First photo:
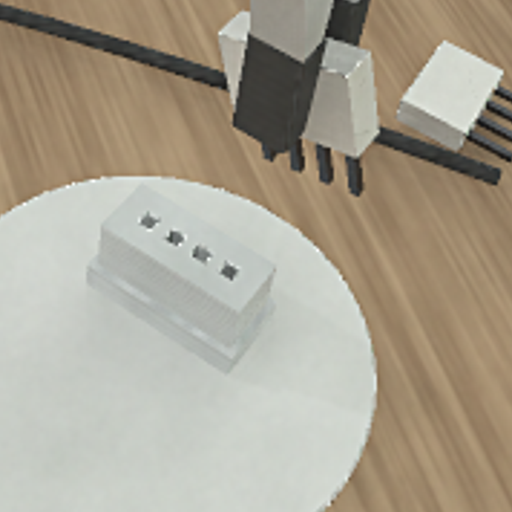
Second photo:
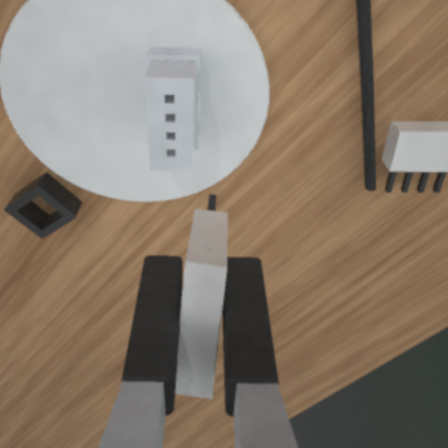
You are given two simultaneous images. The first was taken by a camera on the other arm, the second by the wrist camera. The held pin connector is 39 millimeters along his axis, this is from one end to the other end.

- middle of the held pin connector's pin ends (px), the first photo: [312, 174]
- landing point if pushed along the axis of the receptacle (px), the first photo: [291, 248]
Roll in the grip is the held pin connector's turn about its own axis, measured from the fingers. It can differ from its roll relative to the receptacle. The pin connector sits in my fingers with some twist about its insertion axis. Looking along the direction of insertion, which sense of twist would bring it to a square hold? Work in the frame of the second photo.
Counterclockwise
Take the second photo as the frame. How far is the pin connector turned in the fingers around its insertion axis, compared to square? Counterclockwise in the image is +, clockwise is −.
-4.2°
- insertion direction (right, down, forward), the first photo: [-0.02, 0.67, 0.75]
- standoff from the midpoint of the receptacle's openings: 29.1 mm
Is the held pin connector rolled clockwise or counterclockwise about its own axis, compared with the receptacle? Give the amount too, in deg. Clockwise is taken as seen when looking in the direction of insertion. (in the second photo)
clockwise, 3.7°
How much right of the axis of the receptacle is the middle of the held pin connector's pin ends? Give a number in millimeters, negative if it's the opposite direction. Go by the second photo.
+16.4
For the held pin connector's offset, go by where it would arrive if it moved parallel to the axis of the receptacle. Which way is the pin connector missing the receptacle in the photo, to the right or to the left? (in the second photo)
It's missing it to the right.
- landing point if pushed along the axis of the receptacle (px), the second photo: [209, 172]
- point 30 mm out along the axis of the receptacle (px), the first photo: [202, 167]
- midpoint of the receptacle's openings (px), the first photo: [188, 245]
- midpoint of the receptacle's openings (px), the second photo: [170, 127]
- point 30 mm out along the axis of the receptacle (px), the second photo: [160, 183]
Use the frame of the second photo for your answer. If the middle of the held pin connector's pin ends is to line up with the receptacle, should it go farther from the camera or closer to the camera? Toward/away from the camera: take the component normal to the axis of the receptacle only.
closer
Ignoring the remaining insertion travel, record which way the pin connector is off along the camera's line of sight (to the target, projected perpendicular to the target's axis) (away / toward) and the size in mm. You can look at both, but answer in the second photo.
Away, 19.7 mm
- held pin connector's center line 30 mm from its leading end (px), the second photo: [202, 302]
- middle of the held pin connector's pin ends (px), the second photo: [209, 232]
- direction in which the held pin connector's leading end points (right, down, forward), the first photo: [0.25, 0.74, 0.63]
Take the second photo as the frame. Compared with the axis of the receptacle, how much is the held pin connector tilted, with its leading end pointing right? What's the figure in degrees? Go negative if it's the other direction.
+4.6
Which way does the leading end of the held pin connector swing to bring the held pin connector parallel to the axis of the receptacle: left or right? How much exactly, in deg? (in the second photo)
left, 4.6°
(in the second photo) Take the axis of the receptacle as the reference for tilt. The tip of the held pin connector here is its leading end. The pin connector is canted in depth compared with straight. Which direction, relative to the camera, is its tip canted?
Away from the camera
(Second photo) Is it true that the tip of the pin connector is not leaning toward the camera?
Yes
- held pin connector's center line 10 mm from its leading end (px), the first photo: [308, 142]
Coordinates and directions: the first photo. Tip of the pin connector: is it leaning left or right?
Right.
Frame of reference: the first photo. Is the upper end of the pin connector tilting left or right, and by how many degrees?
Left, 16.9 degrees
